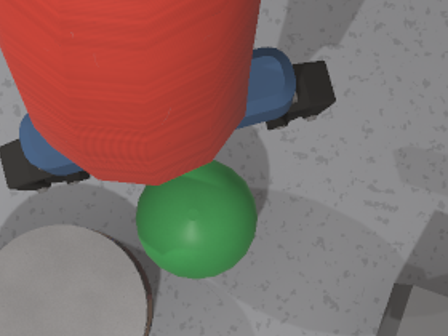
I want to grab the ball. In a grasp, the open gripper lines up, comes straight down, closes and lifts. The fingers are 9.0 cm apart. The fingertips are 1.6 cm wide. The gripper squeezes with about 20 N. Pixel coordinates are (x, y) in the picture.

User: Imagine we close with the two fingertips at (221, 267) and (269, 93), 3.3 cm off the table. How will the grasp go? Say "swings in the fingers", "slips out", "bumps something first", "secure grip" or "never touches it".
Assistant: bumps something first
